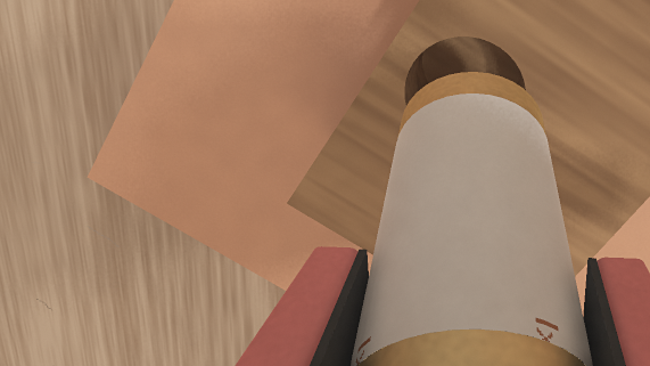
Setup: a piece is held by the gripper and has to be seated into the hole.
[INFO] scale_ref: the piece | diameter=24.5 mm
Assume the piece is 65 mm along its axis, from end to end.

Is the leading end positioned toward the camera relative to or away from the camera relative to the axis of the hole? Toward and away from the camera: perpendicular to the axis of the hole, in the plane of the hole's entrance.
toward
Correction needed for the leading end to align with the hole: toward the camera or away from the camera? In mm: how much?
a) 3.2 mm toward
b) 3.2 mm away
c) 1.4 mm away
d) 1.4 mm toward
c
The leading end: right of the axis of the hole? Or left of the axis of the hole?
right
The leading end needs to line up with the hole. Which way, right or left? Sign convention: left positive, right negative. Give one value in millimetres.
2.3
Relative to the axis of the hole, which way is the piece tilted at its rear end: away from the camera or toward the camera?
away
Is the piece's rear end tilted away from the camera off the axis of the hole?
yes
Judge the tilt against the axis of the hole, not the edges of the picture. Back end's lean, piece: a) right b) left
a
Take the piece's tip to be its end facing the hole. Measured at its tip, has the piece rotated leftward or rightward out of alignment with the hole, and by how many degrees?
Leftward, 5°
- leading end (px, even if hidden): [472, 124]
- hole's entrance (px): [464, 95]
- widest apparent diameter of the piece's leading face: 116 px
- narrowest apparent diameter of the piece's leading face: 91 px
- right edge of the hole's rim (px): [524, 106]
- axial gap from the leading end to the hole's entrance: 16.3 mm
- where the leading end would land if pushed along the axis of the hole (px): [477, 91]
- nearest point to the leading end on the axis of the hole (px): [458, 129]
